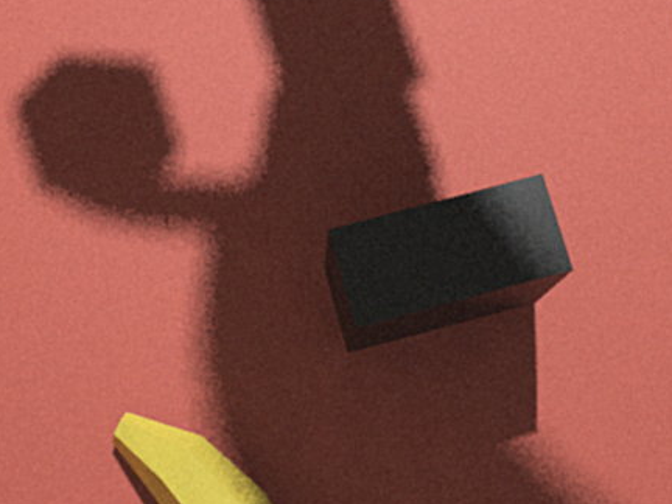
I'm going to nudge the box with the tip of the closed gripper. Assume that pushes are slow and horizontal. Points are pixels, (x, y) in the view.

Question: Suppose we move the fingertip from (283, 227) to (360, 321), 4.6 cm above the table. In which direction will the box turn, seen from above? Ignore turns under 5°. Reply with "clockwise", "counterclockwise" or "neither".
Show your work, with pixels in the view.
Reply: In the view, it goes mostly down.
The center of mass is at (439, 268). Projected to the push's height, it's at (442, 262).
The push's line passes left of the center of mass.
Pushing down, left of the center of mass, turns it counterclockwise.
Answer: counterclockwise
